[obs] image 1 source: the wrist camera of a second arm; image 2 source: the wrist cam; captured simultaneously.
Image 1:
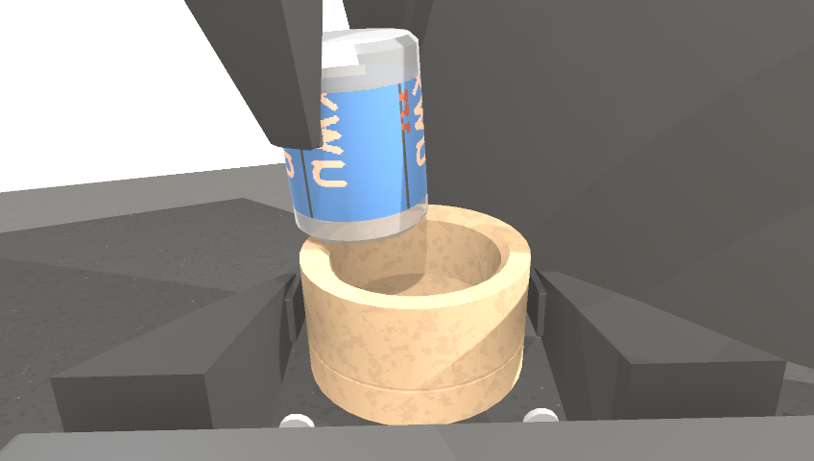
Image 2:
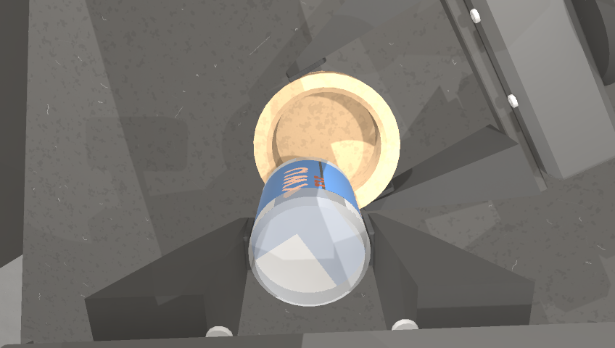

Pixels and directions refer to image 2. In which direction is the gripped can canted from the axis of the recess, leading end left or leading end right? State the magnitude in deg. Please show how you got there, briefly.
Leading end at [307, 198]
30 mm back along its center line: [308, 230]
If it were straight, that would be at [305, 227]
The difference has a component of 3.3 px right
At about 2.94 px/mm, that's 3.3 / 2.94 = 1.1 mm
Its tail end leans asin(1.1 / 30) = 2° that way, so its leading end points left
Answer: 2° left
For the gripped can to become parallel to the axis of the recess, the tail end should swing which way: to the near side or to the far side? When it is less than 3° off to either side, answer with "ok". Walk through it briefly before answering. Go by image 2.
Leading end at [307, 198]
30 mm back along its center line: [308, 230]
If it were straight, that would be at [305, 227]
The difference has a component of 3.0 px to the far side
At about 2.73 px/mm, that's 3.0 / 2.73 = 1.1 mm
Its tail end leans asin(1.1 / 30) = 2° that way, so its leading end points to the near side
Answer: ok
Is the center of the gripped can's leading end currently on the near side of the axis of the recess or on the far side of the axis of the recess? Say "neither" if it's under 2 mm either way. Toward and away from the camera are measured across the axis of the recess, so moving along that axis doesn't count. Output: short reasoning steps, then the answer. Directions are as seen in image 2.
Image 2: leading end at [307, 198], recess at [326, 148]
Image 1: leading end at [363, 217], recess at [414, 247]
Let g be the gap along the axis, d the offset away from image 2's camera, and s the offset to the right in image 2
s ≈ -7.2 mm
In image 2 it looks 19.9 mm out along the axis: 0.21 g + 0.97 d + 0.1 s = 19.9
In image 1 it looks 8.5 mm out along the axis: 0.9 g + 0.22 d - 0.38 s = 8.5
Solving: g = 1.3 mm, d = 21.0 mm
Answer: Far side
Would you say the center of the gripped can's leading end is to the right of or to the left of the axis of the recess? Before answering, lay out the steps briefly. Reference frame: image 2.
Leading end at [307, 198], recess at [326, 148]
Gap along the axis ≈ 1.2 mm
Pushed straight in, it lands at [307, 198]
Its miss has a component of 17.8 px left
Scale that way ≈ 2.48 px/mm
Offset = 17.8 / 2.48 = 7.2 mm
Answer: Left
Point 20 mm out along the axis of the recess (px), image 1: [413, 172]
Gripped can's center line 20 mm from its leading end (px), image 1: [355, 149]
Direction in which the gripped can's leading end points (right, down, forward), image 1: [0.07, 0.90, 0.43]
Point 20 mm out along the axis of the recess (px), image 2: [327, 160]
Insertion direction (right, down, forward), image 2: [0.02, -0.26, 0.96]
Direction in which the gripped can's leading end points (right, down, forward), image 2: [-0.02, -0.30, 0.95]
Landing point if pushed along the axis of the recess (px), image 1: [363, 221]
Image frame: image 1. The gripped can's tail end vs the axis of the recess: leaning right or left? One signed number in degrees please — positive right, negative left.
-3
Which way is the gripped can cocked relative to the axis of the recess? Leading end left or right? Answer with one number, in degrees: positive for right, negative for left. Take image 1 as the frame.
+3
